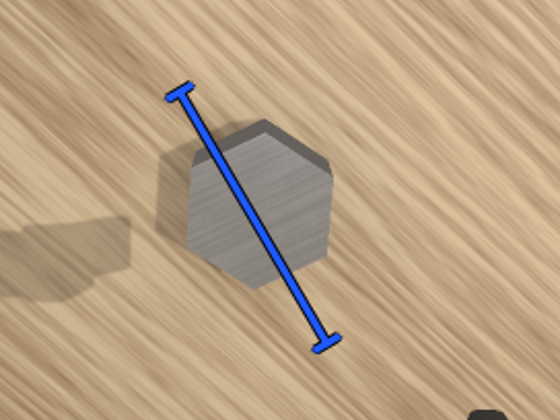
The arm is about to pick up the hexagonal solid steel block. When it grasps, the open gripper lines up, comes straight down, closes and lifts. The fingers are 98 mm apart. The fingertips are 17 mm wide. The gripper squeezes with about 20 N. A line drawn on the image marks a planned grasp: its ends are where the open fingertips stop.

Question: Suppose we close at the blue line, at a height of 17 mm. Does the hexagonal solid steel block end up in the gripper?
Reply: Yes.
